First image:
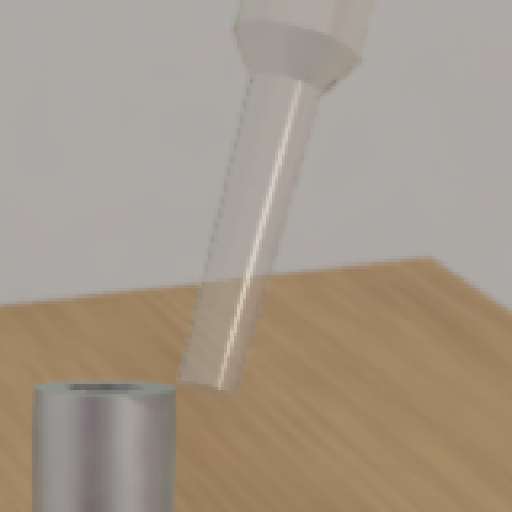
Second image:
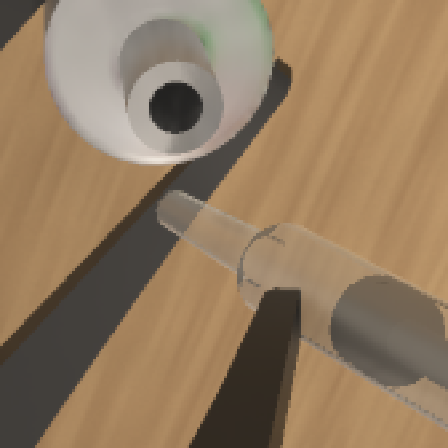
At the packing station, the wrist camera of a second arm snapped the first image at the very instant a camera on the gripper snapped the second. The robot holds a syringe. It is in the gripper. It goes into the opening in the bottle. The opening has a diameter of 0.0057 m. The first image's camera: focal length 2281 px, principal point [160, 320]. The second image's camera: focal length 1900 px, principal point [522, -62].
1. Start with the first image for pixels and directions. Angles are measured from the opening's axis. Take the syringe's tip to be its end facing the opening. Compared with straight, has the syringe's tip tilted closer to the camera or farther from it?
Closer to the camera.
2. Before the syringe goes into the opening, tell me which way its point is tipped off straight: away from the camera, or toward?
Toward
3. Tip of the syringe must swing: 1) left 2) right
2
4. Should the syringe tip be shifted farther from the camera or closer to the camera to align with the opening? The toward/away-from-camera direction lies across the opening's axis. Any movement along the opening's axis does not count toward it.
Farther
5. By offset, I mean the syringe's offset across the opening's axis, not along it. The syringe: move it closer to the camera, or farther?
Farther
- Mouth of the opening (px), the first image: [104, 387]
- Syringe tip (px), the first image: [207, 389]
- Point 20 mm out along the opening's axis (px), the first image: [107, 103]
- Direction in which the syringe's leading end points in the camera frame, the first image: [-0.25, 0.95, -0.17]
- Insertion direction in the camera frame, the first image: [-0.01, 1.00, 0.08]
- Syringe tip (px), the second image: [174, 209]
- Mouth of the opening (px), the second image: [175, 107]
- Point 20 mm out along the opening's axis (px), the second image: [190, 157]
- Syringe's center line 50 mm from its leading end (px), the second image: [415, 346]
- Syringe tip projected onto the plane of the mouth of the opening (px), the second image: [173, 207]
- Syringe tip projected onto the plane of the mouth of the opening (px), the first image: [206, 401]
